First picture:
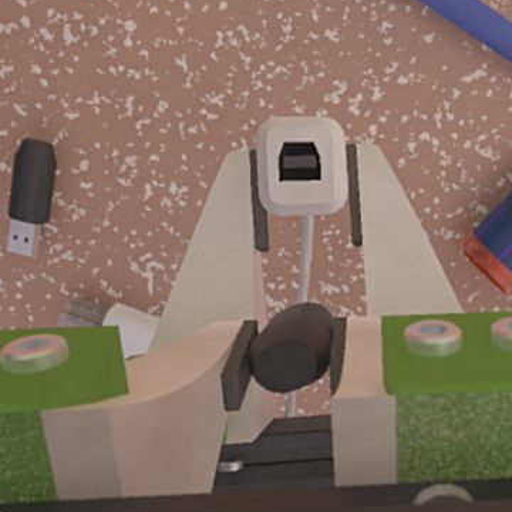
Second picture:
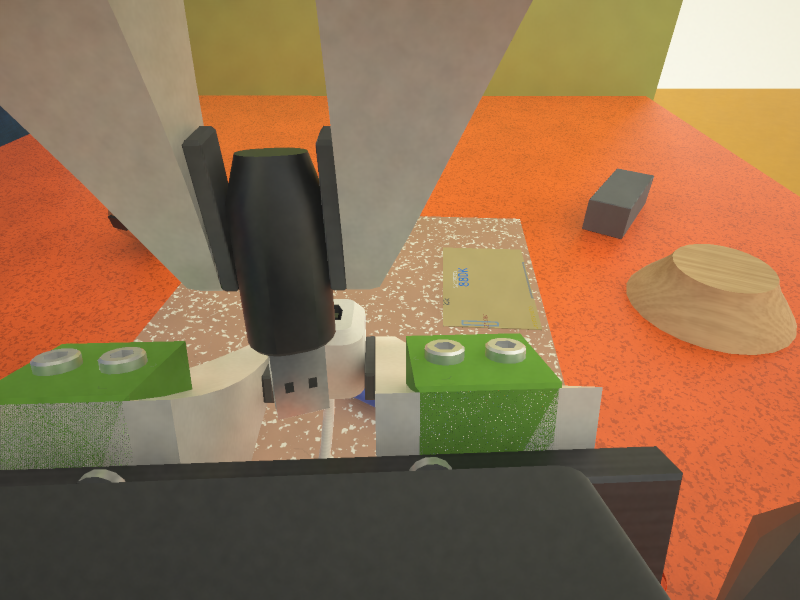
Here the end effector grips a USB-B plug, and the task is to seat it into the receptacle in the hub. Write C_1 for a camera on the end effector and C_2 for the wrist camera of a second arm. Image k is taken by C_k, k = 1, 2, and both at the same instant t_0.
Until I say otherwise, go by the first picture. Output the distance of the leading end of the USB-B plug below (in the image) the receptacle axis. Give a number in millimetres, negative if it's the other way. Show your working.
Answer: Tip at [307, 320], receptacle at [299, 161]
Gap along the axis ≈ 0.1 mm
Pushed straight in, it lands at [307, 320]
Its miss has a component of 159.3 px down in the image
Scale that way ≈ 5.01 px/mm
Offset = 159.3 / 5.01 = 31.8 mm
Final answer: +31.8
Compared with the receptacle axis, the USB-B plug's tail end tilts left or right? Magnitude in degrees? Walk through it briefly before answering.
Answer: Tip at [307, 320]
30 mm back along its center line: [291, 352]
If it were straight, that would be at [291, 352]
The difference has a component of 0.0 px right
At about 6.43 px/mm, that's 0.0 / 6.43 = 0.0 mm
Its tail end leans asin(0.0 / 30) = 0° that way
Final answer: 0 deg
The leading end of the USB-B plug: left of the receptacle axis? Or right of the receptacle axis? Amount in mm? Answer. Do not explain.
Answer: 1.1 mm right
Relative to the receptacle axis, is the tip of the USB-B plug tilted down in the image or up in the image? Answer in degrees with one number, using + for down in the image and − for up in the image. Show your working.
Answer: Tip at [307, 320]
30 mm back along its center line: [291, 352]
If it were straight, that would be at [291, 352]
The difference has a component of 0.0 px up in the image
At about 6.26 px/mm, that's 0.0 / 6.26 = 0.0 mm
Its tail end leans asin(0.0 / 30) = 0° that way
Final answer: 0
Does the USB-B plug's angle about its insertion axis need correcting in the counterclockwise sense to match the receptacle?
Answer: No.
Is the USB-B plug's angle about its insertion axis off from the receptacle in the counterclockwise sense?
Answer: Yes.
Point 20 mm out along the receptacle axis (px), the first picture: [288, 152]
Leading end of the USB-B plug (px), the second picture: [300, 401]
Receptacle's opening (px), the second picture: [323, 312]
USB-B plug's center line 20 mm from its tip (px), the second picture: [287, 289]
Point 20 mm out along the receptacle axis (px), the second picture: [316, 225]
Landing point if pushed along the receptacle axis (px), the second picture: [300, 402]
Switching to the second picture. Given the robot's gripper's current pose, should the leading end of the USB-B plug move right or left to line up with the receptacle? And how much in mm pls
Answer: 5.8 mm right
